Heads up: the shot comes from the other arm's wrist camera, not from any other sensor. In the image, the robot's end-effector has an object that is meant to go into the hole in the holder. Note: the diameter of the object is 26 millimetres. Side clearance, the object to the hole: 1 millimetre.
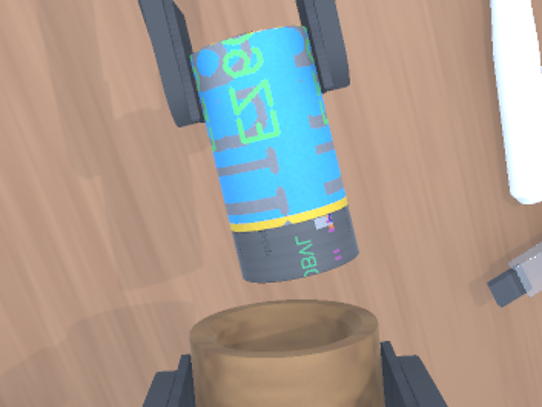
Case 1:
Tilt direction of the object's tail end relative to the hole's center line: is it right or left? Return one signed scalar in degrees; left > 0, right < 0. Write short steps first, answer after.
Tip at (300, 265)
50 mm back along its center line: (247, 41)
If it were straight, that would be at (281, 36)
The difference has a component of 34.3 px left
At about 4.62 px/mm, that's 34.3 / 4.62 = 7.4 mm
Its tail end leans asin(7.4 / 50) = 9° that way, so its tip points right
Answer: 9

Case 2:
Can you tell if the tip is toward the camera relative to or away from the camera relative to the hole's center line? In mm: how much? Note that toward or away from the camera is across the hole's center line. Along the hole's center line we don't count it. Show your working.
Tip at (300, 265), hole at (282, 324)
Gap along the axis ≈ 9.8 mm
Pushed straight in, it lands at (304, 309)
Its miss has a component of 13.8 px away from the camera
Scale that way ≈ 1.37 px/mm
Offset = 13.8 / 1.37 = 10.1 mm
Answer: away, 10.1 mm

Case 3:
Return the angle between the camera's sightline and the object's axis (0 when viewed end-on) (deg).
78 degrees

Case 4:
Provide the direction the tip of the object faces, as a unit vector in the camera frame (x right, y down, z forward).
[0.23, 0.97, 0.02]
